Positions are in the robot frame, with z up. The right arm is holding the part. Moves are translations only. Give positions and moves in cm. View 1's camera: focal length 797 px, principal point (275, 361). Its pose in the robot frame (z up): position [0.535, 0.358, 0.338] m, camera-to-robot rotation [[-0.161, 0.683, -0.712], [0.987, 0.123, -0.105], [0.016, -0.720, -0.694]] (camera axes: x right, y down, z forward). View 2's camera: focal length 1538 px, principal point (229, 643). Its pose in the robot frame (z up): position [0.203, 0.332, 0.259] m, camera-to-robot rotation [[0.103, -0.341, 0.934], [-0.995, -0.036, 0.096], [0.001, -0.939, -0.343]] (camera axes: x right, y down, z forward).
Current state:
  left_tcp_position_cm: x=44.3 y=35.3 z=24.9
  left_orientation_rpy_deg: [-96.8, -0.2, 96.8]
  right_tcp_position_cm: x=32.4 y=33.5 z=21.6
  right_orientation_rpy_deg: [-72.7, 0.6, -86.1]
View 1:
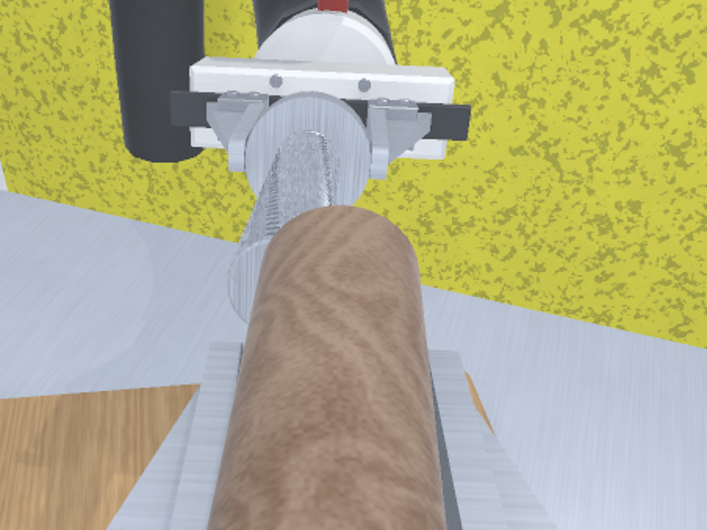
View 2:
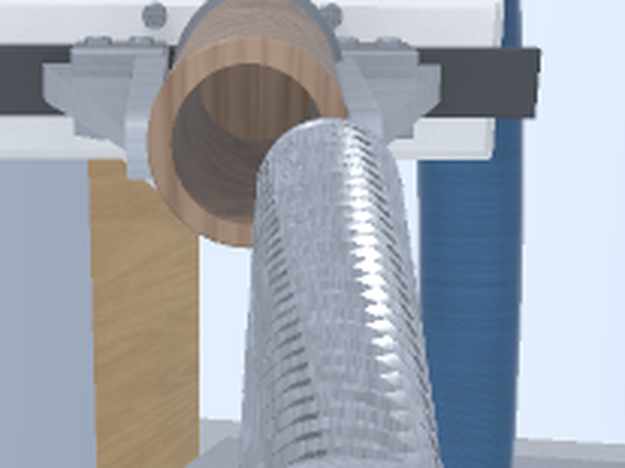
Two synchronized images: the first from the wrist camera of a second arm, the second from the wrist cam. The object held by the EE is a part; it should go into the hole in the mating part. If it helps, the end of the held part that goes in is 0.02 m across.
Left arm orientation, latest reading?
[-96.8, -0.2, 96.8]
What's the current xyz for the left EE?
x=44.3 y=35.3 z=24.9
